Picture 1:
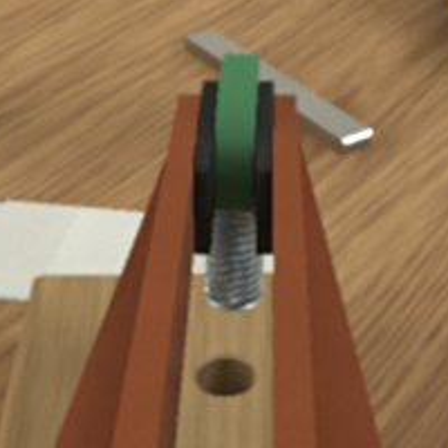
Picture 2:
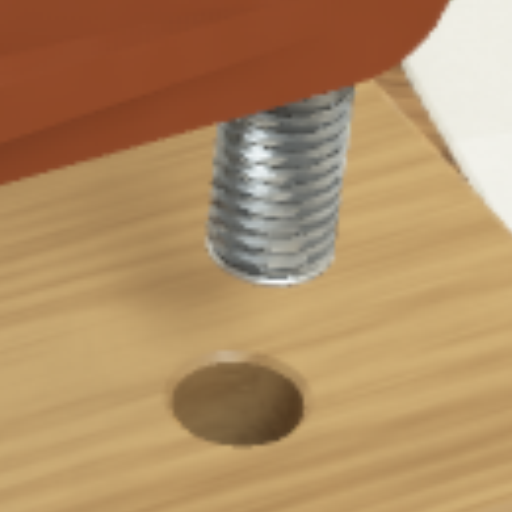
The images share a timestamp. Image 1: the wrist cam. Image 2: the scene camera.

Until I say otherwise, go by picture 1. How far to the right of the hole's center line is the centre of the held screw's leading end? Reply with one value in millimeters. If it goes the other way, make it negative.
1.2

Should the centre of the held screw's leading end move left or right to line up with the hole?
left

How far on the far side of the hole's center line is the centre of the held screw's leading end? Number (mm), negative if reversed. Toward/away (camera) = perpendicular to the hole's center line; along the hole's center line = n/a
0.8

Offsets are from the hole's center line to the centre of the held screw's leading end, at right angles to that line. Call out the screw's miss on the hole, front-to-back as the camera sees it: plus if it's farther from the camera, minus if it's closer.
+0.8 mm

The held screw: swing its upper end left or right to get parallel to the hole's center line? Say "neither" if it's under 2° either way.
neither

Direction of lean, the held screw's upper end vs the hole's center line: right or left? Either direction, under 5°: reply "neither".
neither

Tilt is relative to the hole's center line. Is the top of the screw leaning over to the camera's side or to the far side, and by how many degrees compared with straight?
To the far side, 2 degrees.

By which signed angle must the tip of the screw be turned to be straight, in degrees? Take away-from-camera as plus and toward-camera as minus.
+2°
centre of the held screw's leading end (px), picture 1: [233, 296]
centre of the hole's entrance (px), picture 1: [225, 374]
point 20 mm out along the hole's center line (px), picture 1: [224, 249]
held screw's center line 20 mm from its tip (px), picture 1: [236, 164]
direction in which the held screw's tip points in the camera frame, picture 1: [-0.03, 0.96, 0.29]
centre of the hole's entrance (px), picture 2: [238, 397]
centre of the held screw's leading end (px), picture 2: [269, 249]
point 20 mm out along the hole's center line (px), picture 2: [255, 136]
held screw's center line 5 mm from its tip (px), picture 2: [276, 183]
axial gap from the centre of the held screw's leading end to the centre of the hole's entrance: 12.1 mm
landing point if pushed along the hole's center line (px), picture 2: [258, 405]
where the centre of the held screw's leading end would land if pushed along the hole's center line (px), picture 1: [233, 370]

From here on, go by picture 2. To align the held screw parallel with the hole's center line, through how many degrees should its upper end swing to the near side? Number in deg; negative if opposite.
0
